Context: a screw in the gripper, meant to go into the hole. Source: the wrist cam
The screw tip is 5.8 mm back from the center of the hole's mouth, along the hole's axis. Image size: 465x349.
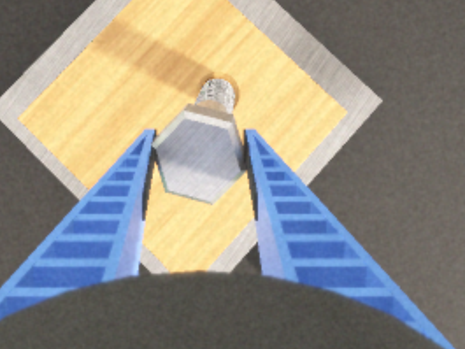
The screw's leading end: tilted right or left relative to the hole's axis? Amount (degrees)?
5.7° right
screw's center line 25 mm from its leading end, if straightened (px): (219, 98)
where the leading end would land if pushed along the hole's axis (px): (217, 93)
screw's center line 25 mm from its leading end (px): (213, 107)
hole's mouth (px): (217, 93)

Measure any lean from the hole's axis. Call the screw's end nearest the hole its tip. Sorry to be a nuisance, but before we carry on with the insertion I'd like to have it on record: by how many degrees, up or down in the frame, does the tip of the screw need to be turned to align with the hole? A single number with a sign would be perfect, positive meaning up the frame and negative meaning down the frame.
-8.5°

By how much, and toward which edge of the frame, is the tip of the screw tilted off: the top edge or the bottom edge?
8.5° toward the top edge
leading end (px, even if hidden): (217, 94)
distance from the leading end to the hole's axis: 0 mm
